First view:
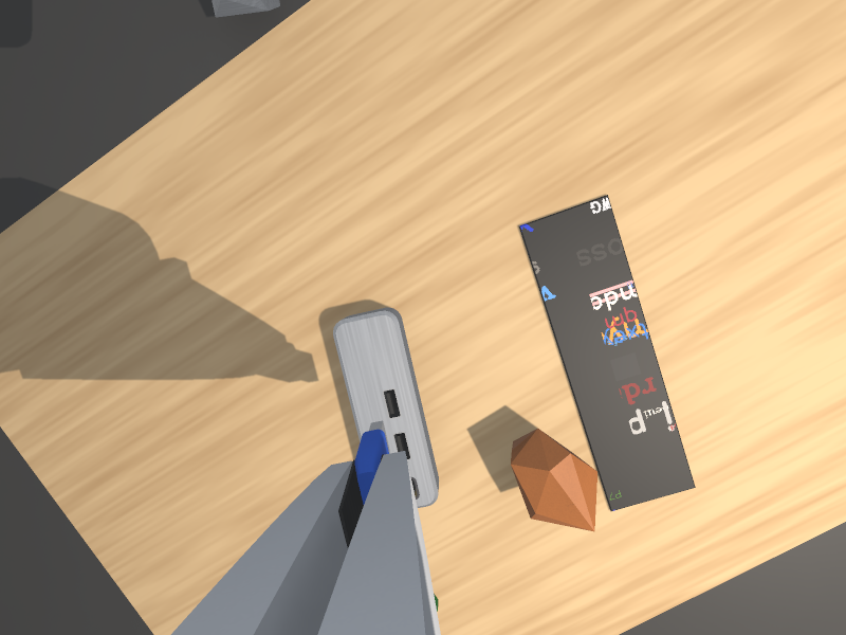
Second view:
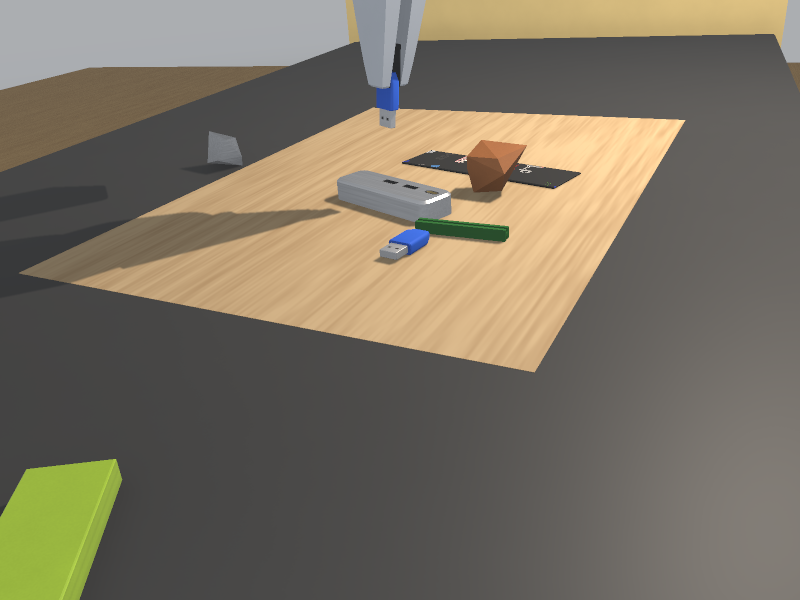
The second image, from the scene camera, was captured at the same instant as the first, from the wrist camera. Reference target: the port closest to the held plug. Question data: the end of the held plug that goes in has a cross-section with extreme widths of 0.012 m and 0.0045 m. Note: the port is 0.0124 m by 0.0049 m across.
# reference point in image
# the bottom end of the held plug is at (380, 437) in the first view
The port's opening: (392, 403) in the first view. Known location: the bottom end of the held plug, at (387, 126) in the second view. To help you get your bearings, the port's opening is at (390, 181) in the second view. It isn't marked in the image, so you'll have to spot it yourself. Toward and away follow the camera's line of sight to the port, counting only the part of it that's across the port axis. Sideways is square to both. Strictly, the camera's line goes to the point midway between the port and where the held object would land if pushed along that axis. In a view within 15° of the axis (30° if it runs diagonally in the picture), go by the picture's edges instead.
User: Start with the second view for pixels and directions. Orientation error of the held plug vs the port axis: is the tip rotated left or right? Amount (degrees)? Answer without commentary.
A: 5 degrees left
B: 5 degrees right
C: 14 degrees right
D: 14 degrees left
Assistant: A

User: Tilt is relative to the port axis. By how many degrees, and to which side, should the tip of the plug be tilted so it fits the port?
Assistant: 5° to the right

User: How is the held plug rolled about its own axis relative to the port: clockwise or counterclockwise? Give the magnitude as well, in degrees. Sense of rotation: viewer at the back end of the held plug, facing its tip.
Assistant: Clockwise, 2 degrees
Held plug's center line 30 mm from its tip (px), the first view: (371, 480)
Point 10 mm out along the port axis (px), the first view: (388, 411)
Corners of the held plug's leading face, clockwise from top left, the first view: (370, 422), (383, 420), (390, 451), (377, 453)
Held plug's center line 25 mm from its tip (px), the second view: (387, 88)
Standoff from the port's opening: 38.5 mm
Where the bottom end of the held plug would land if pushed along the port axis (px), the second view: (391, 181)
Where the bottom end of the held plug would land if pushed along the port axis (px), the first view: (393, 403)
